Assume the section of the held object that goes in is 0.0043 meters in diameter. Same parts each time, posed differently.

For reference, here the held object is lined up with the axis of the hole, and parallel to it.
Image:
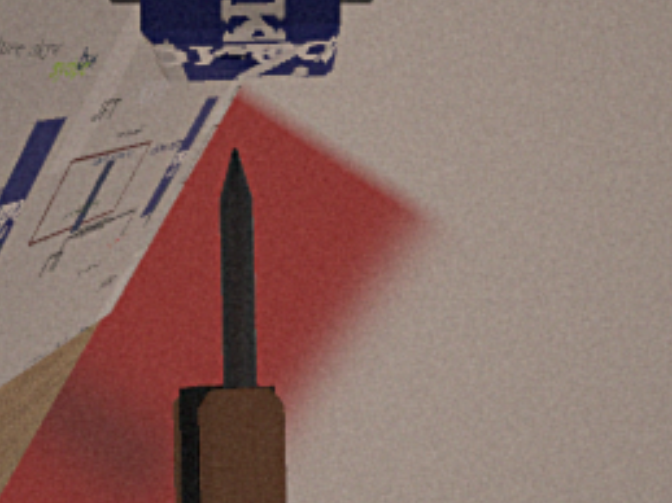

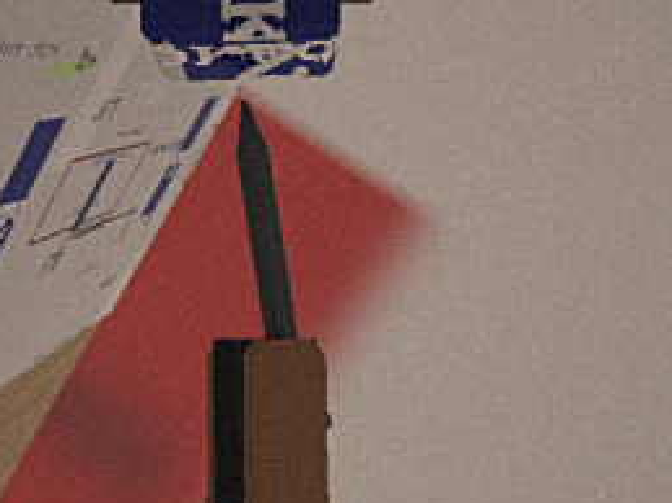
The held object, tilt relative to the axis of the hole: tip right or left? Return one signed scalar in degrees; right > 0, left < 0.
-7.8
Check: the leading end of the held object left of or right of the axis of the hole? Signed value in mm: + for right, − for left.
1.3
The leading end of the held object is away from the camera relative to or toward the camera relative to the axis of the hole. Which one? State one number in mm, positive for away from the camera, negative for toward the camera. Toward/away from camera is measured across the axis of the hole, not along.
-2.6
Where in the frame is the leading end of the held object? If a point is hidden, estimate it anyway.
(244, 100)
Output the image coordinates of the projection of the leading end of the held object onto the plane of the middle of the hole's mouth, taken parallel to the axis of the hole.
(243, 55)

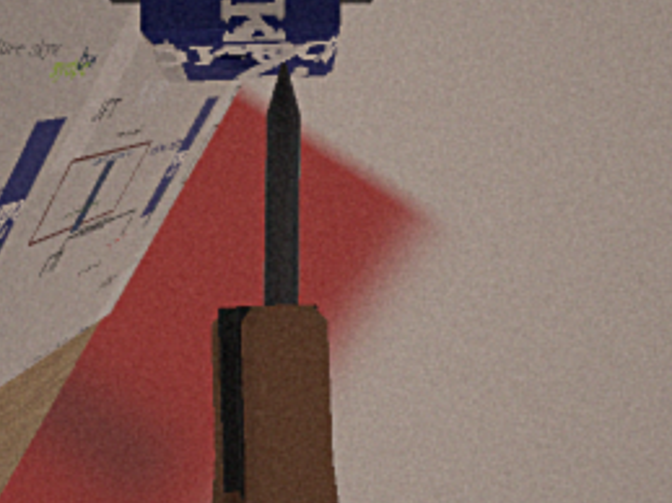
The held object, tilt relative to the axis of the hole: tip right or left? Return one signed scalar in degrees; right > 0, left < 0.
2.1
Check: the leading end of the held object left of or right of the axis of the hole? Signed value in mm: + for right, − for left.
6.3
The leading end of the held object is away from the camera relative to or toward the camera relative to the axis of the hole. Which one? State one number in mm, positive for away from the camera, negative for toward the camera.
-3.2
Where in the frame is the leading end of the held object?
(284, 63)
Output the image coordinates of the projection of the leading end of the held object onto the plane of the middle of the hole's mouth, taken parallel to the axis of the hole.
(283, 52)

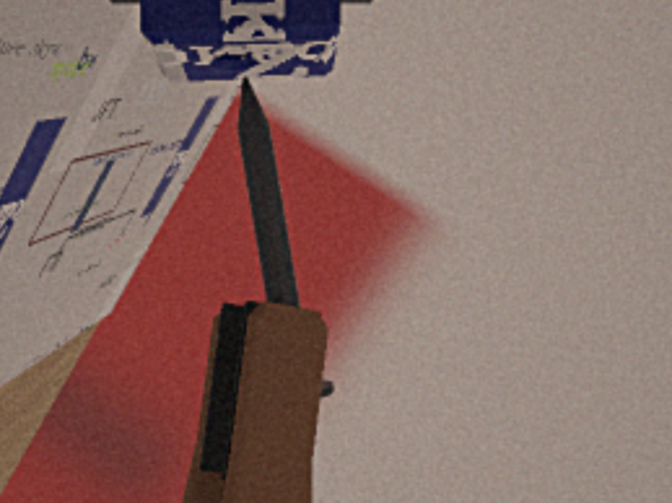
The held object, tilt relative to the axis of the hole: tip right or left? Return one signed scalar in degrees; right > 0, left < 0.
-8.5
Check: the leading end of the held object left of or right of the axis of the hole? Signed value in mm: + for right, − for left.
1.4
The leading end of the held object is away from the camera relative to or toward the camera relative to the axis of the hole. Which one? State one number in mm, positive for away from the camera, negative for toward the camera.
1.7
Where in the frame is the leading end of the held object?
(244, 77)
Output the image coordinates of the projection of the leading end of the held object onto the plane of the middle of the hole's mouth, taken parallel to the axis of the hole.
(244, 65)

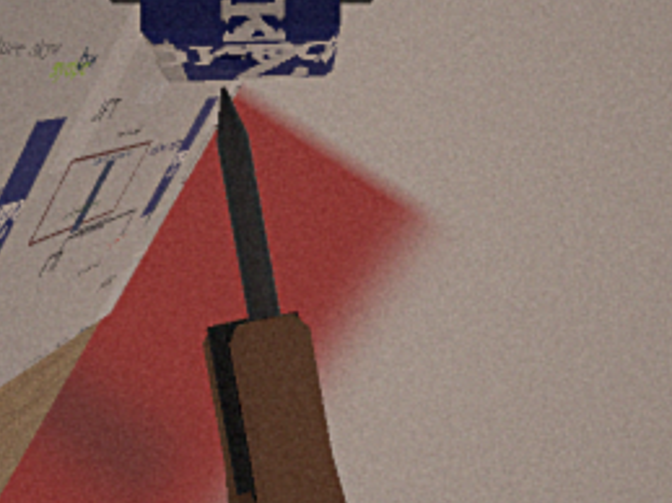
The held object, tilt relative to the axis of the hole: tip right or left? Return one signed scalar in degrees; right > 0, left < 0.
-9.0
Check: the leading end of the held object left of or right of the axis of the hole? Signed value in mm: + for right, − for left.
-1.3
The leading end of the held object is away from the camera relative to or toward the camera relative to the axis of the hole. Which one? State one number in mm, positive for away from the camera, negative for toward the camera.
1.1
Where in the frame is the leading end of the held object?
(223, 87)
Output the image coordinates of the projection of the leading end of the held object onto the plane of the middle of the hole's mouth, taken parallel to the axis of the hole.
(222, 64)
